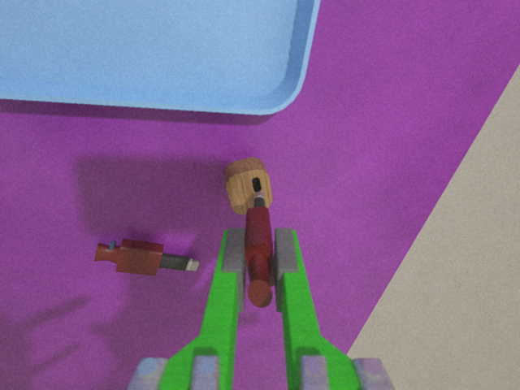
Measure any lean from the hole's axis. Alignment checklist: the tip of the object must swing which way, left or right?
left

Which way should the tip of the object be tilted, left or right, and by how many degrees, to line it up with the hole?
Left, 9 degrees

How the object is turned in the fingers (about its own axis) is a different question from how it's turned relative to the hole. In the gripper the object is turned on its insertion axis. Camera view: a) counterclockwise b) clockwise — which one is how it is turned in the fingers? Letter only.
a

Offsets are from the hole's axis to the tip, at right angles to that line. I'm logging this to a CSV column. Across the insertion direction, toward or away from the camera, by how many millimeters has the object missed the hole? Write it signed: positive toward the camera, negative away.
-4

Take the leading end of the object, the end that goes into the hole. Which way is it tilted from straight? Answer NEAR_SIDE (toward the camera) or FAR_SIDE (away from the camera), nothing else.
FAR_SIDE

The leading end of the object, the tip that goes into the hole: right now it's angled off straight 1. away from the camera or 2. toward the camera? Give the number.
1
